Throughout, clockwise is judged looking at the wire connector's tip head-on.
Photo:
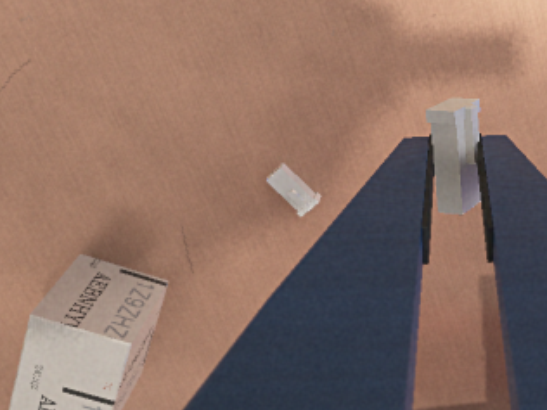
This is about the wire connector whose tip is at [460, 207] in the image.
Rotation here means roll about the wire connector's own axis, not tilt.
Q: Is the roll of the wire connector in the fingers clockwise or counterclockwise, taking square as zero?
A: counterclockwise
